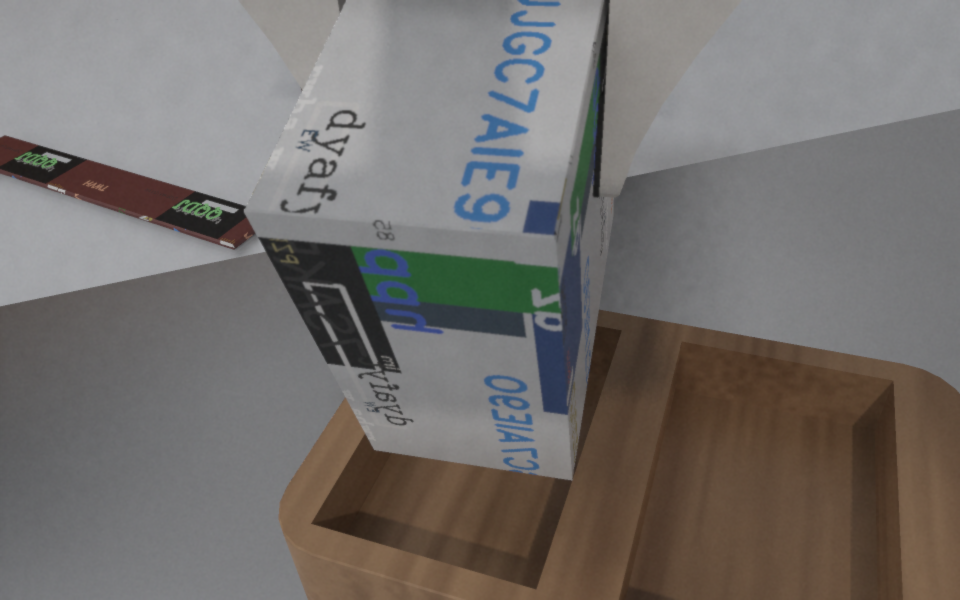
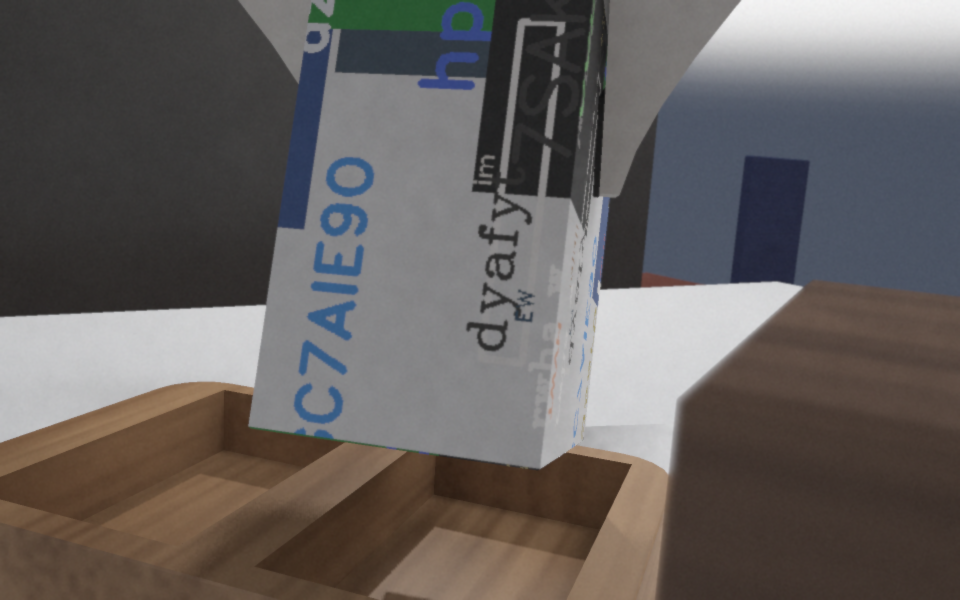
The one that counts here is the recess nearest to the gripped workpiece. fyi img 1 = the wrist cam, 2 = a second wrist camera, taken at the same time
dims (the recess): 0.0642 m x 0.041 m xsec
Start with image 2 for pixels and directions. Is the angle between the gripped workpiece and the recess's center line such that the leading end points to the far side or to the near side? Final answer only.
Near side

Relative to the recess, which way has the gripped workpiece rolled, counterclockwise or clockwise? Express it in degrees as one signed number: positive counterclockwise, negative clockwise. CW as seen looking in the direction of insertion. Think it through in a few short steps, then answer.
Across its leading end, its midline runs from [340, 421] to [567, 452]
Matched to the recess, that would run from [345, 420] to [564, 453]
So it's rolled about 6° counterclockwise
Final answer: +6

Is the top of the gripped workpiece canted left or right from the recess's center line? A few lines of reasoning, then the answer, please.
Leading end at [450, 436]
50 mm back along its center line: [489, 113]
If it were straight, that would be at [469, 93]
The difference has a component of 20.4 px right
At about 6.78 px/mm, that's 20.4 / 6.78 = 3.0 mm
Its top leans asin(3.0 / 50) = 3° that way, so its leading end points left
Final answer: Right

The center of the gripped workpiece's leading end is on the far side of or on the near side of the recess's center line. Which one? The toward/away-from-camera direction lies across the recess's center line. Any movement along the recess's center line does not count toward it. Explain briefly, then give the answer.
Image 2: leading end at [450, 436], recess at [476, 506]
Image 1: leading end at [503, 324], recess at [483, 416]
Let g be the gap along the axis, d the offset away from image 2's camera, and s the offset to the right in image 2
s ≈ -4.8 mm
In image 2 it looks 9.9 mm out along the axis: 0.91 g + 0.41 d + 0.01 s = 9.9
In image 1 it looks 17.1 mm out along the axis: 0.67 g - 0.74 d + 0.05 s = 17.1
Solving: g = 15.3 mm, d = -9.6 mm
Final answer: Near side
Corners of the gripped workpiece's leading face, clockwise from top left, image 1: [449, 203], [613, 216], [572, 480], [374, 450]
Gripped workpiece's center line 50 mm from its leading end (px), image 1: [469, 132]
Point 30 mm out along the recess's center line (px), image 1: [472, 298]
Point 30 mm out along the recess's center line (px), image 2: [487, 328]
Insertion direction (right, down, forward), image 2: [-0.06, 0.98, 0.17]
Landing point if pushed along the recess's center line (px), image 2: [444, 531]
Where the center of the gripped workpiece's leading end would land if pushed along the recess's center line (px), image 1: [506, 380]

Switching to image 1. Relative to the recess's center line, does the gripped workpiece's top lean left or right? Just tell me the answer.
Left

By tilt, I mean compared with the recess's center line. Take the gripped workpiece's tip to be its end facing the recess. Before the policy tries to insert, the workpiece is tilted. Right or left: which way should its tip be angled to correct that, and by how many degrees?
Left, 4 degrees
